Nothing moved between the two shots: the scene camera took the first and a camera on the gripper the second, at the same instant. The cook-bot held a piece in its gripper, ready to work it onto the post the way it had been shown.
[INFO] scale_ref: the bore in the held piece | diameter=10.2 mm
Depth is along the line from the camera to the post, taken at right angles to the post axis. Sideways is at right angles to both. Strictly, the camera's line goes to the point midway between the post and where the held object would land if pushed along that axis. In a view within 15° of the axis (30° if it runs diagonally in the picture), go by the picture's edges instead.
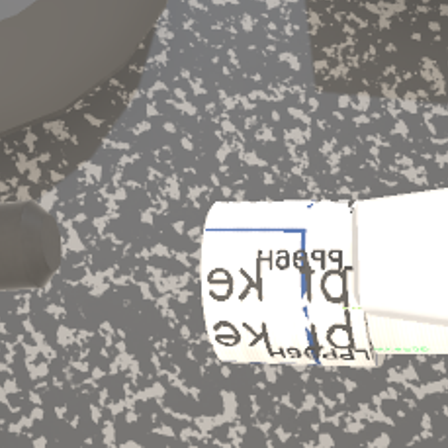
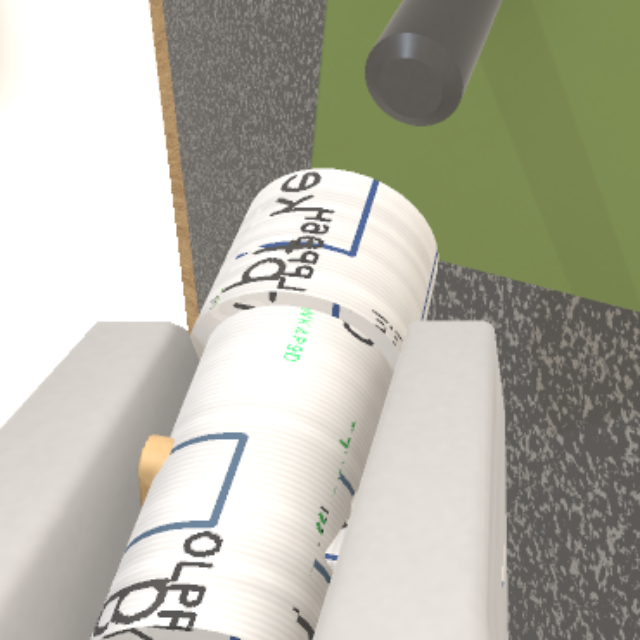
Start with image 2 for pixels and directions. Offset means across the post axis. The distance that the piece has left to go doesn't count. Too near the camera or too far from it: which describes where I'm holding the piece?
Too far from it.

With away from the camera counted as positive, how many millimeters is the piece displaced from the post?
6.4 mm

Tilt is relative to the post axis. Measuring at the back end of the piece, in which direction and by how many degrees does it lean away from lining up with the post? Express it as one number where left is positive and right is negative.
-5°

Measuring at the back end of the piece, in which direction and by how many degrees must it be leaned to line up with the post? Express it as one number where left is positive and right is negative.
+5°

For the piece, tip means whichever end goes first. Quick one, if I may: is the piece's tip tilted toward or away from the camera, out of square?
Toward

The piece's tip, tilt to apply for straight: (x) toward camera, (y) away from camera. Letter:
y

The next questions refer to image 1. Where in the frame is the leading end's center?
(219, 280)

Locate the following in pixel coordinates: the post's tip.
(51, 242)

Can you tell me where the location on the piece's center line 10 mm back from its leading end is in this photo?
(317, 282)

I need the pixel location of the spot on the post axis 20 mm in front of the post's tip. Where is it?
(229, 226)

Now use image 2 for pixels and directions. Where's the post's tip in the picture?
(410, 88)

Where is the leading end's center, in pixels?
(343, 246)

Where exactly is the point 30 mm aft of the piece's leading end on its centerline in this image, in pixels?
(248, 530)

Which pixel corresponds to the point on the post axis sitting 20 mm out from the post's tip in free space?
(357, 191)

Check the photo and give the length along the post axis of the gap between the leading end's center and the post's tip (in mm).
19.1 mm

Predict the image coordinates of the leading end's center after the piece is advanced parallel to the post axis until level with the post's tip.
(394, 143)

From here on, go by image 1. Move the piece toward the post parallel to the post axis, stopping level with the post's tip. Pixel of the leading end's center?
(46, 294)
